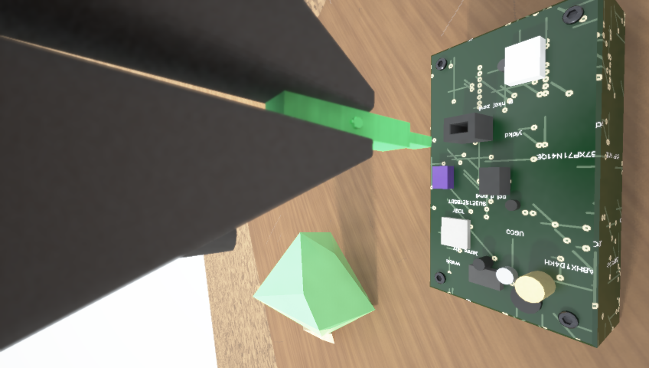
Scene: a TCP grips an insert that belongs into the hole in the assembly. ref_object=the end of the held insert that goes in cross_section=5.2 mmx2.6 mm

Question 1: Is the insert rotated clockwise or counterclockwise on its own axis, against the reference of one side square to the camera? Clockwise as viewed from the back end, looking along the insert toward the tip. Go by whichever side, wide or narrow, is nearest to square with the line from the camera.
Counterclockwise
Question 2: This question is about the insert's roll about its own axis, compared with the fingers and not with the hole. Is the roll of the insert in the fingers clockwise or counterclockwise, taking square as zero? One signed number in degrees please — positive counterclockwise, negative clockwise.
0
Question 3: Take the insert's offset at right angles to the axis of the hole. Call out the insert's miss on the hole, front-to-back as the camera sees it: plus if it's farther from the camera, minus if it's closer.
-6.8 mm
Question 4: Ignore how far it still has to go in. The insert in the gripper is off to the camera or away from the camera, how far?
To the camera, 6.8 mm.
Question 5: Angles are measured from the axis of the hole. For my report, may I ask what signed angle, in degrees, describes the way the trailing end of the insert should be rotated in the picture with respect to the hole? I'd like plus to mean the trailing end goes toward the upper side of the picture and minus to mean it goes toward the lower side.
-3°
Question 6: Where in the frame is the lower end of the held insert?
(423, 143)
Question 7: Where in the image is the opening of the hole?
(458, 127)
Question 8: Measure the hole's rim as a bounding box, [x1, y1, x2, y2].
[449, 121, 467, 134]
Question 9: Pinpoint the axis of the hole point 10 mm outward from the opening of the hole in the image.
(439, 124)
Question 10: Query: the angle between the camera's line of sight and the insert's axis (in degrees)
38 degrees
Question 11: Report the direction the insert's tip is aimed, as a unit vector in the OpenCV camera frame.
[0.83, 0.05, 0.56]
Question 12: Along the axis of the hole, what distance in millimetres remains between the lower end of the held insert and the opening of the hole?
24.7 mm
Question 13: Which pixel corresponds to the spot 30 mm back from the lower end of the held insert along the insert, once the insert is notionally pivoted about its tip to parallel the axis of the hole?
(325, 133)
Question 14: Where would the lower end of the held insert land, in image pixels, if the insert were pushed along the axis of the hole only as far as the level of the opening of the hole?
(474, 148)
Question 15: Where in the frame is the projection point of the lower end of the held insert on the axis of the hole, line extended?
(406, 119)
